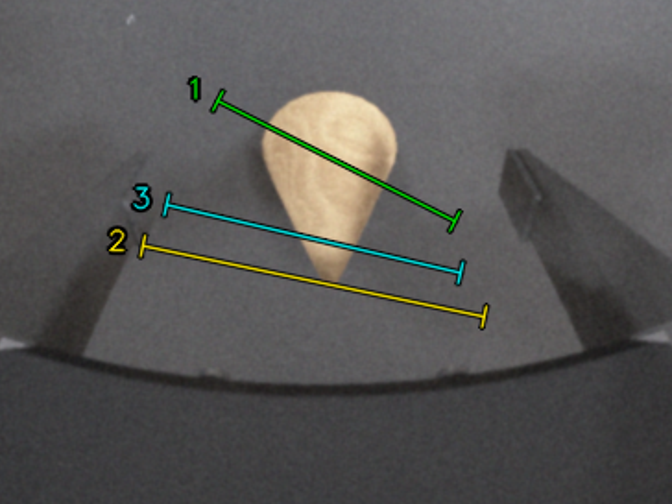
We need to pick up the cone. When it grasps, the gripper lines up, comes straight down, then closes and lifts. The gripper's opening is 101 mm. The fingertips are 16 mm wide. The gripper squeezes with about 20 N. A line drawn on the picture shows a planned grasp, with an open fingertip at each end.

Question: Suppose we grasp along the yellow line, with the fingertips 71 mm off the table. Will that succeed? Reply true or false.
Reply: false
